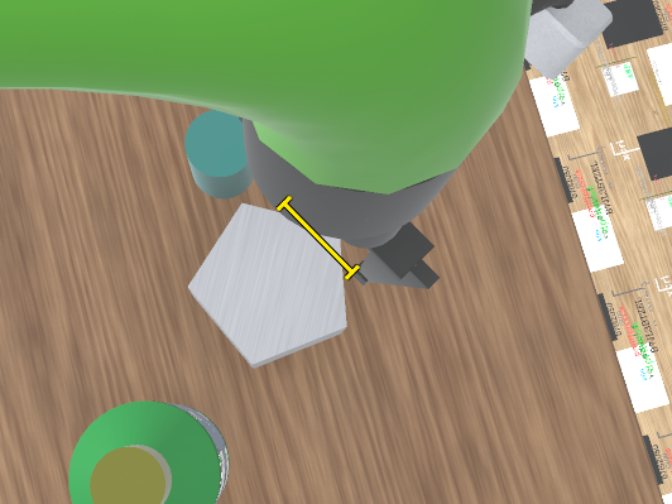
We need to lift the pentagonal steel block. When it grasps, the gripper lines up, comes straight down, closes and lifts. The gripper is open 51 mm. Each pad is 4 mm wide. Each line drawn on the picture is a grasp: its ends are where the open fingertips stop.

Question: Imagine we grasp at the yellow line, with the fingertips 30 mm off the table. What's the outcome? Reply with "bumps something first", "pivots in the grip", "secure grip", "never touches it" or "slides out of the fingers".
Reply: slides out of the fingers
